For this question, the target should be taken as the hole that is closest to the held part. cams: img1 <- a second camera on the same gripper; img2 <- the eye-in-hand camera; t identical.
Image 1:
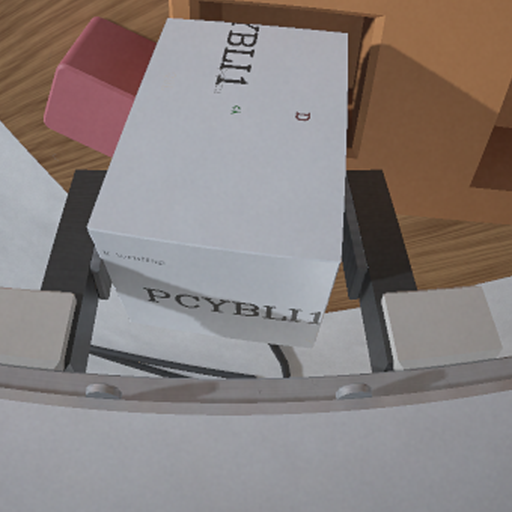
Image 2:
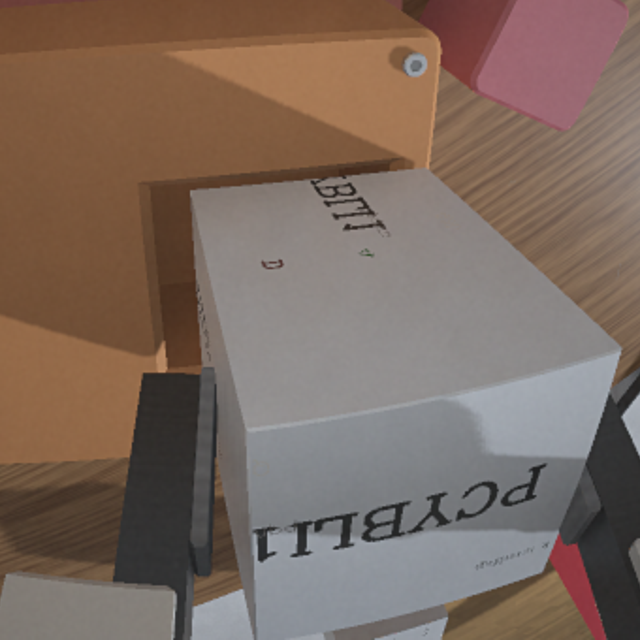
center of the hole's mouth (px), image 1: (281, 84)
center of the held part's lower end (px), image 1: (255, 89)
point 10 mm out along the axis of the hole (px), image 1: (276, 109)
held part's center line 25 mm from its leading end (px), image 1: (240, 169)
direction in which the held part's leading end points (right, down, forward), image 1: [0.16, -0.73, 0.67]
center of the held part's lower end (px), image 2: (311, 283)
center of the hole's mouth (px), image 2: (275, 280)
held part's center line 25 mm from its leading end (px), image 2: (352, 368)
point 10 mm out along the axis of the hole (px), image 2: (287, 315)
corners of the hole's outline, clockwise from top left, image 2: (150, 191), (394, 168), (373, 347), (168, 375)
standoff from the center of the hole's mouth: 0.27 cm
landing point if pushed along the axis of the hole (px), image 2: (307, 275)
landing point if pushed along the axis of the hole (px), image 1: (257, 83)
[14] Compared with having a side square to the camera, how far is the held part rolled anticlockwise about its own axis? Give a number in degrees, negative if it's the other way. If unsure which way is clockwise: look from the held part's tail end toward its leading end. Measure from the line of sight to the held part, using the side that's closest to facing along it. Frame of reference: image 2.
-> -23
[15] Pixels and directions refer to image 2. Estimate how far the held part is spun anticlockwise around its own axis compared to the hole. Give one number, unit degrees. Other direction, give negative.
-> 0
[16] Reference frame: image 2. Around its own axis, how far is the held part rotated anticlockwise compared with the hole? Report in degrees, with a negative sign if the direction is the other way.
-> 0
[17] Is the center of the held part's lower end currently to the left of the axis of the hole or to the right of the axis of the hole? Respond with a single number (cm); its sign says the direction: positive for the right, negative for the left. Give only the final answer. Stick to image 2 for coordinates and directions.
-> +0.58
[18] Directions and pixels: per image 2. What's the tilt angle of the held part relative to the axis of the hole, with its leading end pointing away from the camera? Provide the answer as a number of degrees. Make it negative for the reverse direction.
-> +6
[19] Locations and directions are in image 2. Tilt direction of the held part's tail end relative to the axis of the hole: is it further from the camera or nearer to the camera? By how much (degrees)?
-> 6° nearer
